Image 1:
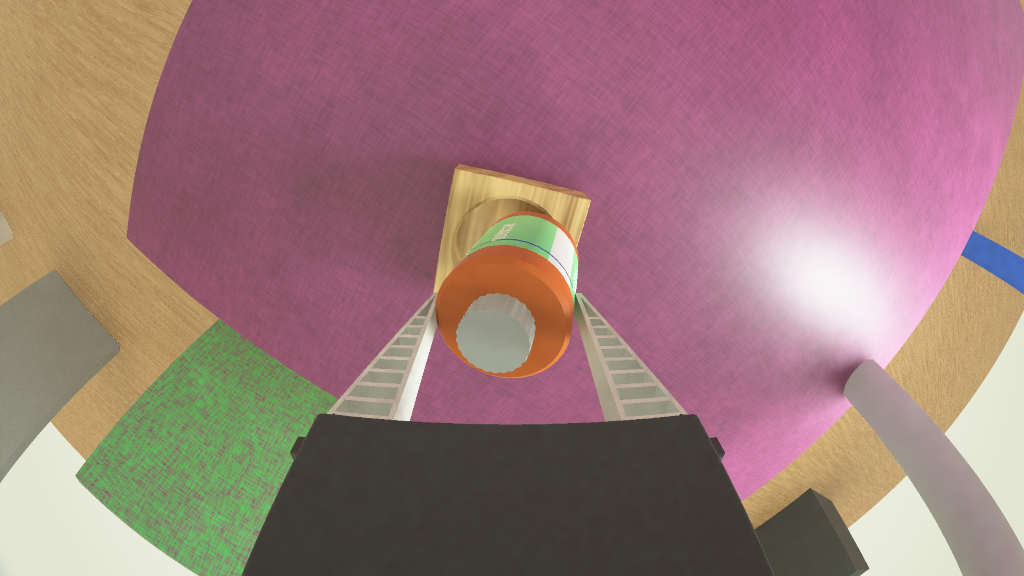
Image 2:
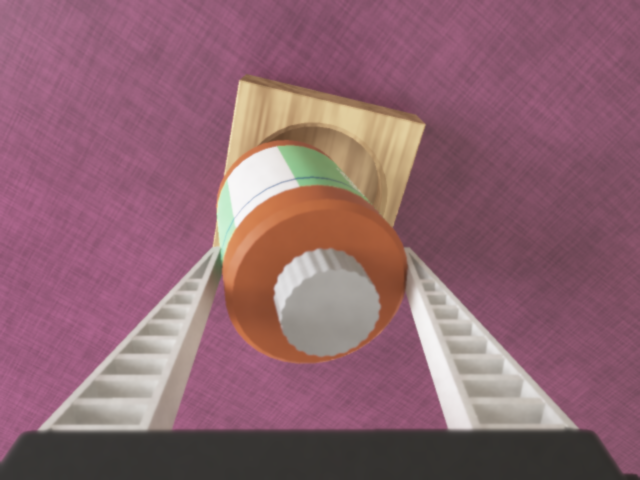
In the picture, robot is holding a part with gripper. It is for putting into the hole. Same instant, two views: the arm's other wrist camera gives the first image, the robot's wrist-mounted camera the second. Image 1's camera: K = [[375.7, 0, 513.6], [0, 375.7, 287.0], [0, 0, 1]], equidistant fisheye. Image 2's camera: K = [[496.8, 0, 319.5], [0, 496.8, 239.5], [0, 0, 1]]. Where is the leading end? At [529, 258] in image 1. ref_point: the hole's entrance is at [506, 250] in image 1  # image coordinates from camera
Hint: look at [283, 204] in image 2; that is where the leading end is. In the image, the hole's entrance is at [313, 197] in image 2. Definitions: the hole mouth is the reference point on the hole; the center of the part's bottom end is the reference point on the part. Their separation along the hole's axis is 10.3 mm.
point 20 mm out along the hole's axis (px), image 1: [506, 264]
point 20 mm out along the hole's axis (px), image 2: [313, 214]
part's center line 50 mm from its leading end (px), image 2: [307, 259]
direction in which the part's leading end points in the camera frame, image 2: [-0.22, -0.41, 0.89]
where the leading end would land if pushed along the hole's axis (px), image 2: [284, 195]
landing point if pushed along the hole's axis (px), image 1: [528, 252]
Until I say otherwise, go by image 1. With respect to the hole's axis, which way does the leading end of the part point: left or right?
right
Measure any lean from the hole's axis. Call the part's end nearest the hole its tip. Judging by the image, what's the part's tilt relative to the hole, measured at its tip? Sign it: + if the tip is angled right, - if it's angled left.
11.6°
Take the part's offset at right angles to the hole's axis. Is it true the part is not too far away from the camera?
No
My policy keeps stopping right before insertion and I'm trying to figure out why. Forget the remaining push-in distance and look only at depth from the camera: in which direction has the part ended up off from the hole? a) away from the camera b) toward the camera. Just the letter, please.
a
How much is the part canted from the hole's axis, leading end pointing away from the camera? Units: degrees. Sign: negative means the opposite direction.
1.1
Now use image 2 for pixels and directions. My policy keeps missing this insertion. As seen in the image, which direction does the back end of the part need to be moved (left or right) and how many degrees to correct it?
Left, 11.7 degrees
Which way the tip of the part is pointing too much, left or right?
It points too much to the left.
